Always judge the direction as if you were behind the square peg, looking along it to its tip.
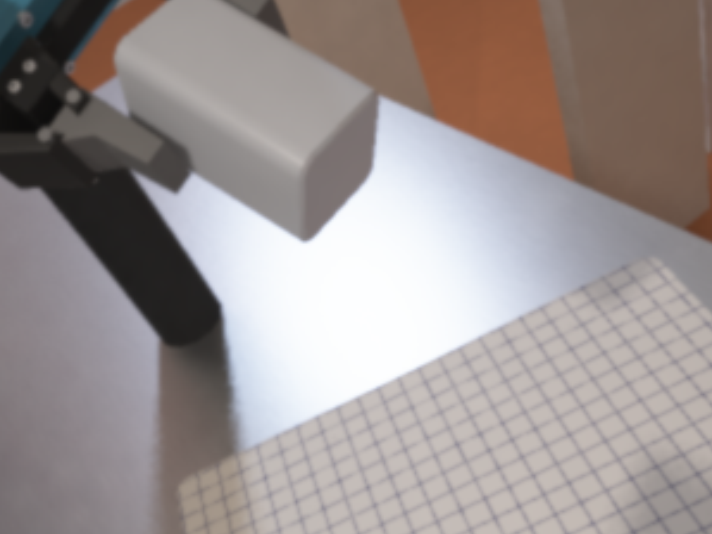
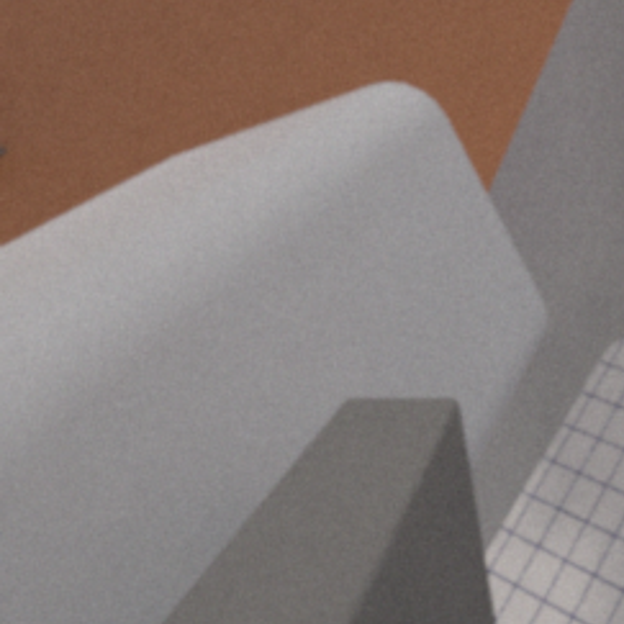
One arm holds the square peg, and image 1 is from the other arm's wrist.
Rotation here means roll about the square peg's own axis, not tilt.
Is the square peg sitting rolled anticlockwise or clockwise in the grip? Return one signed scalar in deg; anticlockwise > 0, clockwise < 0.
19
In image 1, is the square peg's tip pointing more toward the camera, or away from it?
toward
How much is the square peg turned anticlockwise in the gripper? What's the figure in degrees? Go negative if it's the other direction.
19
